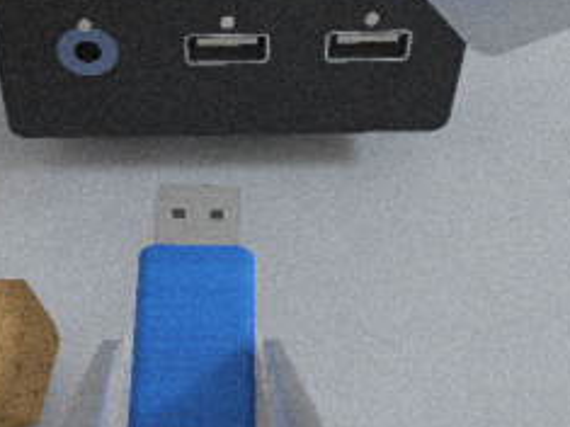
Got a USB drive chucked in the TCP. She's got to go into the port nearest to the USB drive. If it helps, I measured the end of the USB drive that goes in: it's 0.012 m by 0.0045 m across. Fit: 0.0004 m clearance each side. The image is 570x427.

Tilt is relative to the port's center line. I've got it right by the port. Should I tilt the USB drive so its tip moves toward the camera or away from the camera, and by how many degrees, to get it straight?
Tip away from the camera, 2°

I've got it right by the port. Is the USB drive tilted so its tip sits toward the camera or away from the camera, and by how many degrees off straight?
Tip toward the camera, 2°

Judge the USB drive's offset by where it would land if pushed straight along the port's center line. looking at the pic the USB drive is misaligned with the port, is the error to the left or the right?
to the left
